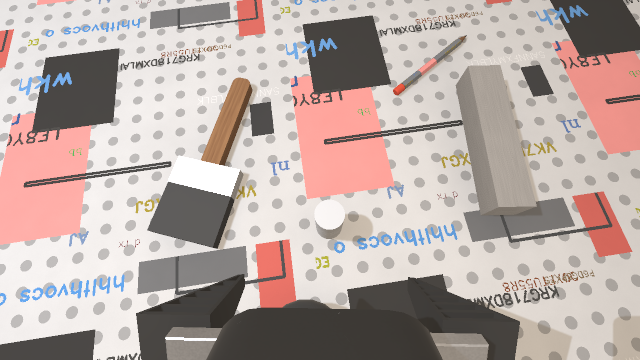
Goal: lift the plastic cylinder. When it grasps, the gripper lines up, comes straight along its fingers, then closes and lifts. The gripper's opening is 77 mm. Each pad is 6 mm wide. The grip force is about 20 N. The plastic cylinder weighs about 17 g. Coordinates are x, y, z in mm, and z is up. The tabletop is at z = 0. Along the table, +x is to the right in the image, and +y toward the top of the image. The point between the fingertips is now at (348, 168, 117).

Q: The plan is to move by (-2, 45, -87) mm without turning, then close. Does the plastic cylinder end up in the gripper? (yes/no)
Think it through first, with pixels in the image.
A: Open fingertips: (274, 222) and (372, 224)
Their height above the table: 30 mm
Way in: clear.
The fingers overlap it by 18 mm from their tips.
Width at the pads: 22 mm
Once gripped, the pads press on it about 5° from head-on.
Weight: about 17 g
Center of mass: (329, 220)
The pads can hold that.
Answer: yes

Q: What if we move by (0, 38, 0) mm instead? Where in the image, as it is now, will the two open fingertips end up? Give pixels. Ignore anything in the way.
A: (250, 202) and (400, 204)

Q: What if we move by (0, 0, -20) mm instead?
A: (254, 281) and (398, 283)

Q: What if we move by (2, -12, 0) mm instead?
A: (247, 307) and (414, 310)

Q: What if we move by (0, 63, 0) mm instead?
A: (254, 158) and (396, 159)
